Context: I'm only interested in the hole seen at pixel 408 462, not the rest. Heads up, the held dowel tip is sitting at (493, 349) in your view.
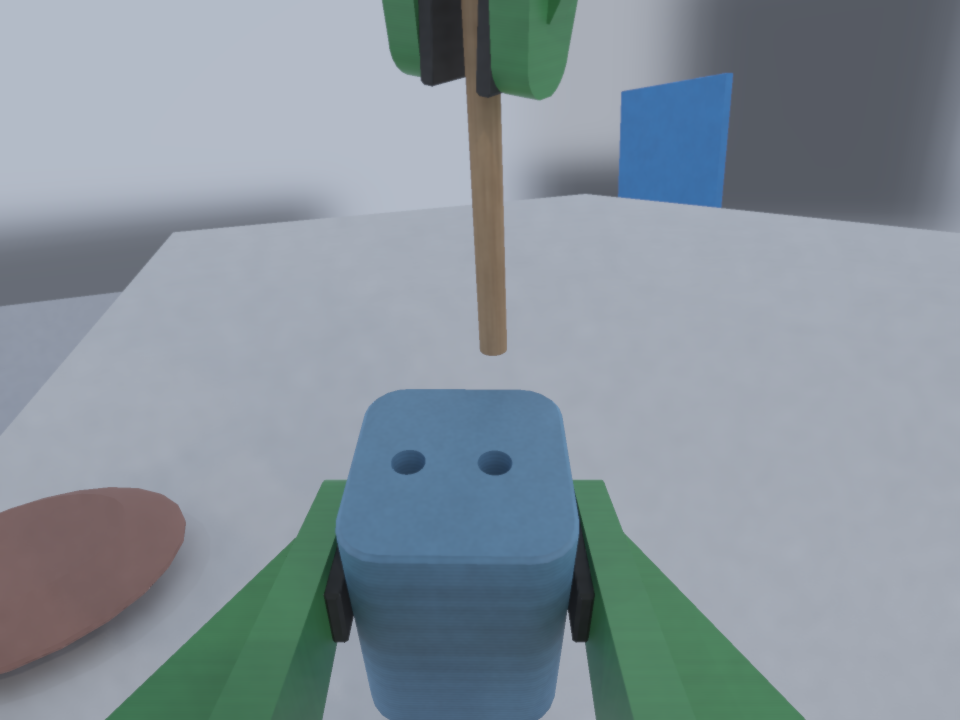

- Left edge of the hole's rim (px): (390, 462)
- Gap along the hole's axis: 3.2 mm
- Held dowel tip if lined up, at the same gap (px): (406, 444)
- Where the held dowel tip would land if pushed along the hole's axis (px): (493, 364)

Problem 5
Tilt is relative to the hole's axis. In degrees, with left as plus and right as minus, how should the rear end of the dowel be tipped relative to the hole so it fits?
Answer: -2.3°

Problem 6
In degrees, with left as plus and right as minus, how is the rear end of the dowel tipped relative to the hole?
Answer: +2.3°

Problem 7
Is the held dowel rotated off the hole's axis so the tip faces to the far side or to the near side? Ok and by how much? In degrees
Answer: Near side, 3.6°

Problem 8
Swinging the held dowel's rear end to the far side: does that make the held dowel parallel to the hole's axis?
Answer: No

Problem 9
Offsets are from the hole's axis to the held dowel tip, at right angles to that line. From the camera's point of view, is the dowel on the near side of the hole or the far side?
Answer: The far side.

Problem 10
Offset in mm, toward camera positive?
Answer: -21.6 mm
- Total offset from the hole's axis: 25.2 mm
